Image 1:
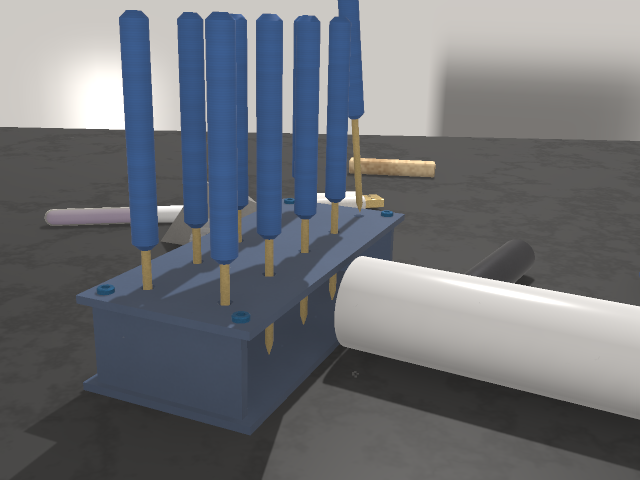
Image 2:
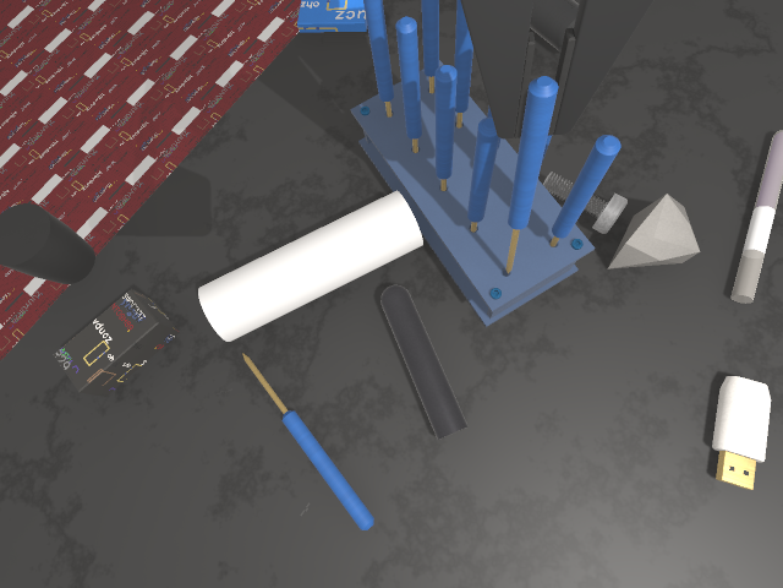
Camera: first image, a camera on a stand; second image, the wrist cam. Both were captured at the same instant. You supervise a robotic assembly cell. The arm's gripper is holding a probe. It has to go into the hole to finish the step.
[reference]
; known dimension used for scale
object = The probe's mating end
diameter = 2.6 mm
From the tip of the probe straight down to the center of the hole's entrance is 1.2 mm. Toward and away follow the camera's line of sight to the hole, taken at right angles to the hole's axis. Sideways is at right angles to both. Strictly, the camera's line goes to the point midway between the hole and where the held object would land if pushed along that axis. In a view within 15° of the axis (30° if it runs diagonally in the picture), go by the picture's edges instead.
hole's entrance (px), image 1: (359, 216)
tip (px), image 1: (360, 212)
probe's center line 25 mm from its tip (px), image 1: (356, 149)
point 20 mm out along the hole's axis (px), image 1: (361, 164)
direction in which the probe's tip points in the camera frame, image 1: [0.07, 0.92, 0.40]
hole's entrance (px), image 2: (505, 272)
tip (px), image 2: (508, 273)
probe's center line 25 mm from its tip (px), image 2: (514, 241)
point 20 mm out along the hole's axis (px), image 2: (512, 254)
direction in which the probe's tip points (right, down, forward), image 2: [0.12, 0.44, 0.89]
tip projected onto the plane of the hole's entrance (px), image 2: (507, 274)
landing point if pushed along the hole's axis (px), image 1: (359, 215)

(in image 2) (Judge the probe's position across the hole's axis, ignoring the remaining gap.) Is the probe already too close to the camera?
Yes

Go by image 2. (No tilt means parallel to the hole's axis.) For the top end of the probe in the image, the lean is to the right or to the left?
left

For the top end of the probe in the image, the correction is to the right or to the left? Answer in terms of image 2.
right

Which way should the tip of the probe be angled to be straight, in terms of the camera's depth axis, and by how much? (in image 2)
Away from the camera, 6.7°

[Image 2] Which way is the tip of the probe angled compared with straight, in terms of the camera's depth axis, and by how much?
Toward the camera, 6.7°
